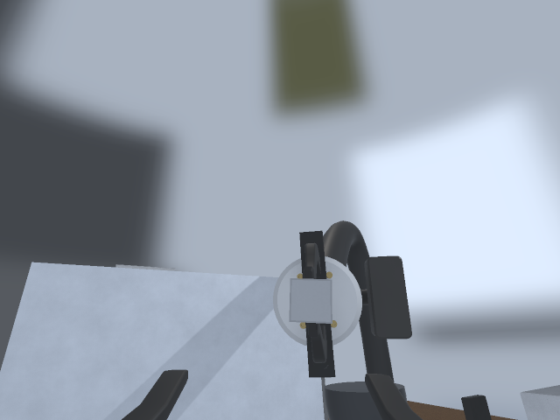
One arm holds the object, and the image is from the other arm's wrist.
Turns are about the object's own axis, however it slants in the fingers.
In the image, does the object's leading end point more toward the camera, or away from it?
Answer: toward
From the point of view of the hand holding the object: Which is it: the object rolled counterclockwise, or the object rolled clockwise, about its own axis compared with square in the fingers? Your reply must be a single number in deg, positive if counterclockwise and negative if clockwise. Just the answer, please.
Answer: 5
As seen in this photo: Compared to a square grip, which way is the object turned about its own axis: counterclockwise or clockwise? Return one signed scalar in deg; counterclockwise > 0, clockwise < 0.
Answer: -5
